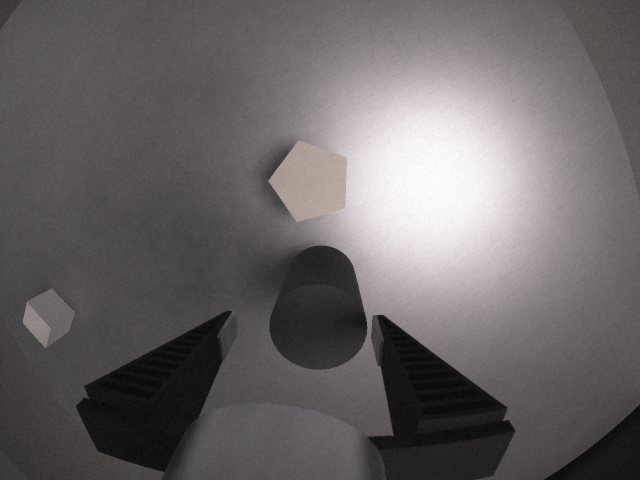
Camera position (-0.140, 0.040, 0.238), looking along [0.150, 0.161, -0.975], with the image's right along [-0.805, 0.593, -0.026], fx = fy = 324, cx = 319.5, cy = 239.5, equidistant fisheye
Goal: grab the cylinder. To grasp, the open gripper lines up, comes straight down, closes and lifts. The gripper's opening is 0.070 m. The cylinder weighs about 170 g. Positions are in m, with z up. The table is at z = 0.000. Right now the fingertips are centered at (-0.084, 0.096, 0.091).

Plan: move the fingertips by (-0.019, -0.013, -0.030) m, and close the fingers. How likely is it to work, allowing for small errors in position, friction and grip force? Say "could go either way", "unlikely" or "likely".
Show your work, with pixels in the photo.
Open fingertips: (259, 267) and (379, 268)
Their height above the table: 0.061 m
Way in: clear.
The fingers overlap it by 0.023 m from their tips.
They meet a corner or a slope.
That's too steep for friction to hold.
Answer: unlikely

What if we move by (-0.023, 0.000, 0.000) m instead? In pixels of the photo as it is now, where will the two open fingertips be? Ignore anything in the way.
(270, 300) and (409, 301)

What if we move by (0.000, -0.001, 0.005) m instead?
(233, 325) and (371, 329)
